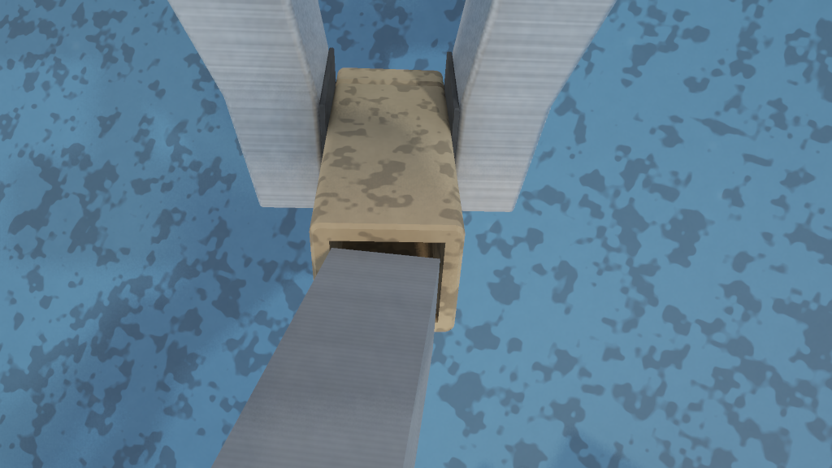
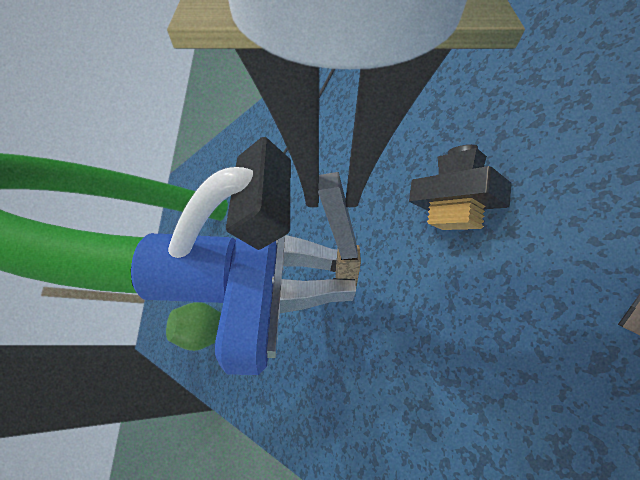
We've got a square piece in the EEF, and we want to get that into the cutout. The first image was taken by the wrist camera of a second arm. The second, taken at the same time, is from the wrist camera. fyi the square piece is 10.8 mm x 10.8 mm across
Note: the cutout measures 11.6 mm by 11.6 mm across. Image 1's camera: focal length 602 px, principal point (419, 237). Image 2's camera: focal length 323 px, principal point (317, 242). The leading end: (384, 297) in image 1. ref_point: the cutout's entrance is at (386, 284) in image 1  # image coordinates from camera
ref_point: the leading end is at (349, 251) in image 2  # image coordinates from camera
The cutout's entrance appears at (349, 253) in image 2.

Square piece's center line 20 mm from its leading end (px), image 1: (340, 438)
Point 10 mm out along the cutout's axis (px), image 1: (385, 358)
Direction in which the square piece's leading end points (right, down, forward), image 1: [0.11, -0.43, 0.90]
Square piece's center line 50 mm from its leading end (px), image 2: (336, 210)
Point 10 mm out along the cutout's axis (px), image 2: (350, 244)
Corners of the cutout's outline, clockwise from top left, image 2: (340, 246), (356, 246), (358, 260), (341, 260)
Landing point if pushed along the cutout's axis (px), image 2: (349, 253)
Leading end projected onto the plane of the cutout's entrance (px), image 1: (385, 284)
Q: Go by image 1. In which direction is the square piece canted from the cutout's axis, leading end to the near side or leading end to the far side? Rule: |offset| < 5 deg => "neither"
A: Far side
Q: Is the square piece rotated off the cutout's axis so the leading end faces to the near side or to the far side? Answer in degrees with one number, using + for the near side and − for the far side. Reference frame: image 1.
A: -13
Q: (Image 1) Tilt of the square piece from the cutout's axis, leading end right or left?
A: Right
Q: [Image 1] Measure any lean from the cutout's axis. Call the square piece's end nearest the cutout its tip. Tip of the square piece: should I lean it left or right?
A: Left.
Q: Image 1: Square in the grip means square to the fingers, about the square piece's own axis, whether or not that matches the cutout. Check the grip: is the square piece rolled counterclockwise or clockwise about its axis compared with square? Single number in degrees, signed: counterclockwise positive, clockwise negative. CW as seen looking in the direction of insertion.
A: 1
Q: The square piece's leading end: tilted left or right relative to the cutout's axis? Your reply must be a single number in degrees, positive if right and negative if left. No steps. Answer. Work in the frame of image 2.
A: 11
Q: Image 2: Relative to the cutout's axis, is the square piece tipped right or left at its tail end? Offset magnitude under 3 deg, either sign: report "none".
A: Left
